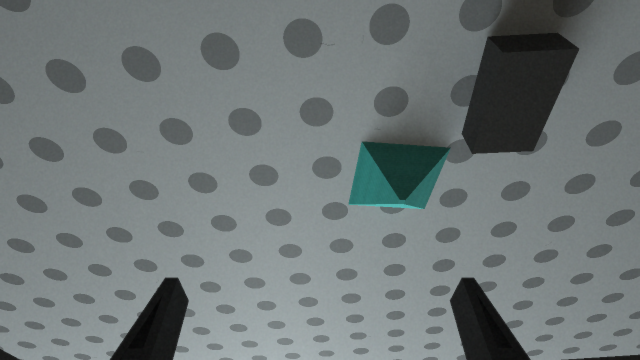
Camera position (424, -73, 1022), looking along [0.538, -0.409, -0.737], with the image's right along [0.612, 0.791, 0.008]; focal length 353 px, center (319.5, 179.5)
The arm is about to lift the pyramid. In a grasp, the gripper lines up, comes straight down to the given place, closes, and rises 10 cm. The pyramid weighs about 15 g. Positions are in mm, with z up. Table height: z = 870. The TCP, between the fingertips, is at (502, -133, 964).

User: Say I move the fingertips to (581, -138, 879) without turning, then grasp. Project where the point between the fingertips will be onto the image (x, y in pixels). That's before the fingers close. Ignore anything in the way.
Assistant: (391, 220)

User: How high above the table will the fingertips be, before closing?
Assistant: 9 mm

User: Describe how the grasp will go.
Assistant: The fingers miss it, and close on air.
